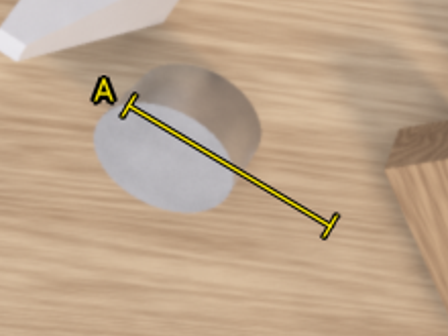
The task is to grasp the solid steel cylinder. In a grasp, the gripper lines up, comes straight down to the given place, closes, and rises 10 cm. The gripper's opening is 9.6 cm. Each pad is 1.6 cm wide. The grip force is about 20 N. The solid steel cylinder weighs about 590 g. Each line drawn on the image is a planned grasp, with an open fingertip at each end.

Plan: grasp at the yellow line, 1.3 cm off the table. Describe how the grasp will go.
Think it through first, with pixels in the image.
Open fingertips: (128, 105) and (330, 226)
Way in: a finger hits the solid steel cylinder at (108, 115).
Answer: A finger hits the solid steel cylinder on the way in.
